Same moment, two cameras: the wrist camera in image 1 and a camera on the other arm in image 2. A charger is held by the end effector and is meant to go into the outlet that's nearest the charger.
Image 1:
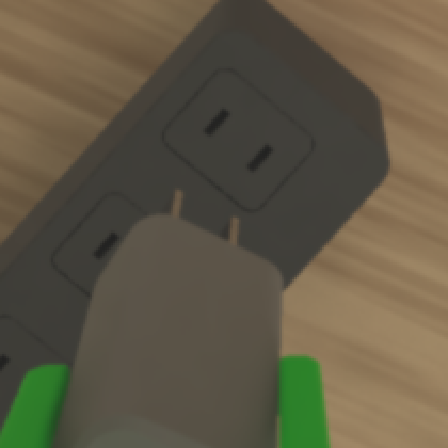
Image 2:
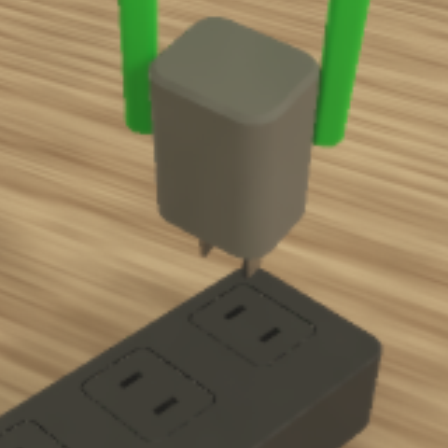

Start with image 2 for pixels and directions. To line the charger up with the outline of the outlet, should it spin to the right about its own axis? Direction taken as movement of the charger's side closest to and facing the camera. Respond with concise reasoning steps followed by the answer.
Across its leading end, its midline runs from (207, 248) to (254, 272)
Matched to the outlet, that would run from (210, 245) to (251, 275)
So it's rolled about 10° to the right
So: No
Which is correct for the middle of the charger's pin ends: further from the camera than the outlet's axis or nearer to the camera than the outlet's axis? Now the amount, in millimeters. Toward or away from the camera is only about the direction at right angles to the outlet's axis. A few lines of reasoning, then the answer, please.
Image 2: leading end at (230, 260), outlet at (252, 323)
Image 1: leading end at (199, 214), outlet at (238, 140)
Let g be the gap along the axis, d the offset away from image 2's camera, and s the offset to the right in image 2
s ≈ -6.1 mm
In image 2 it looks 15.2 mm out along the axis: 0.76 g + 0.65 d + 0.01 s = 15.2
In image 1 it looks 14.2 mm out along the axis: 0.46 g - 0.88 d - 0.13 s = 14.2
Solving: g = 22.9 mm, d = -3.3 mm
So: 3.3 mm nearer
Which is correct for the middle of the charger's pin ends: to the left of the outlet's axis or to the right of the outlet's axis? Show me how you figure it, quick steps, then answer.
Leading end at (230, 260), outlet at (252, 323)
Gap along the axis ≈ 22.7 mm
Pushed straight in, it lands at (228, 330)
Its miss has a component of 23.4 px to the left
Scale that way ≈ 3.8 px/mm
Offset = 23.4 / 3.8 = 6.2 mm
So: Left
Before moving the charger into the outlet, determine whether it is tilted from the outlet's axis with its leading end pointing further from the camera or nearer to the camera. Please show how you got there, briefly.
Leading end at (230, 260)
50 mm back along its center line: (233, 91)
If it were straight, that would be at (236, 66)
The difference has a component of 21.8 px nearer to the camera
At about 2.38 px/mm, that's 21.8 / 2.38 = 9.2 mm
Its rear end leans asin(9.2 / 50) = 11° that way, so its leading end points further from the camera
So: Further
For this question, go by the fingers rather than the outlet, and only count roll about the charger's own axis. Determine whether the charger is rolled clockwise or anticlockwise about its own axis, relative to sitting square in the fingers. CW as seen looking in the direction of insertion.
Clockwise
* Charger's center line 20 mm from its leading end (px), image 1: (187, 297)
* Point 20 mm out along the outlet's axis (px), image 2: (255, 262)
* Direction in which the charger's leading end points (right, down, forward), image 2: [0.02, 0.53, 0.85]
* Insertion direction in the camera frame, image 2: [0.00, 0.68, 0.74]
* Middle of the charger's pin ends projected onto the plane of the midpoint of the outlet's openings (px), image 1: (211, 155)
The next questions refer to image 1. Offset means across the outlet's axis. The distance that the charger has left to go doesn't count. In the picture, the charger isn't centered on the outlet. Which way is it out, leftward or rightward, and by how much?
Leftward, 5.5 mm
